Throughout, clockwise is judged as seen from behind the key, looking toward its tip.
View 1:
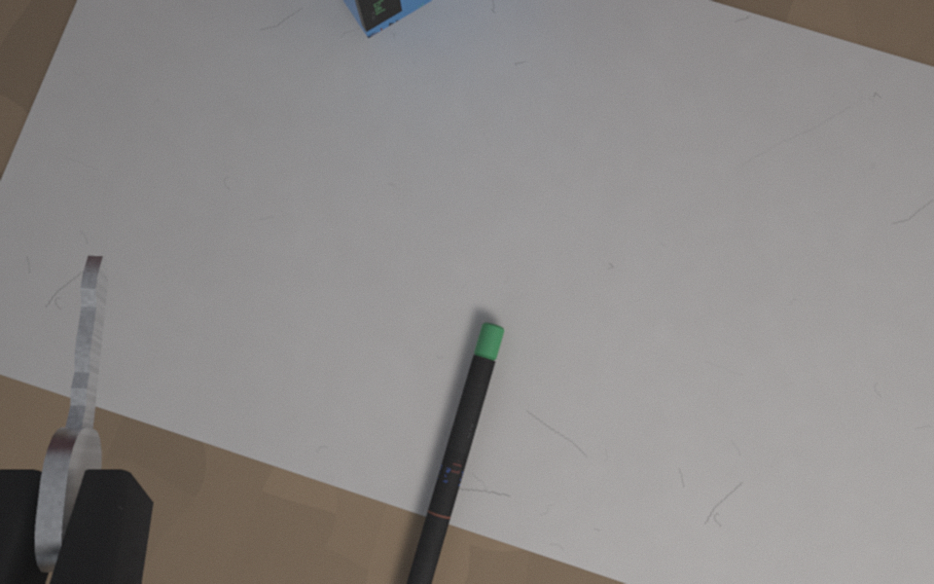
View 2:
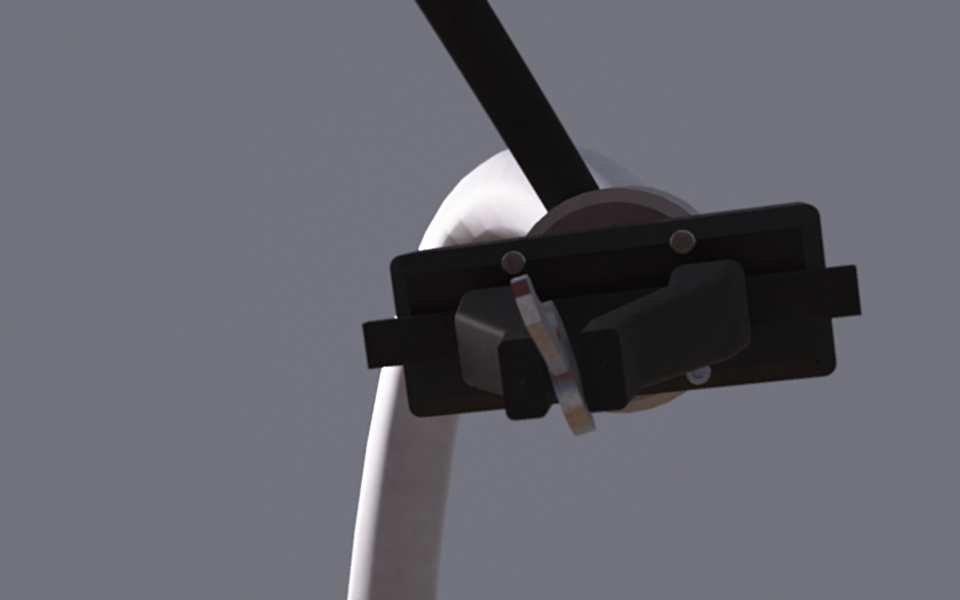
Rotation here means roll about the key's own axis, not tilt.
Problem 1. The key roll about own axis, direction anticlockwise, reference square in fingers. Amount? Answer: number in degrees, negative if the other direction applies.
-12
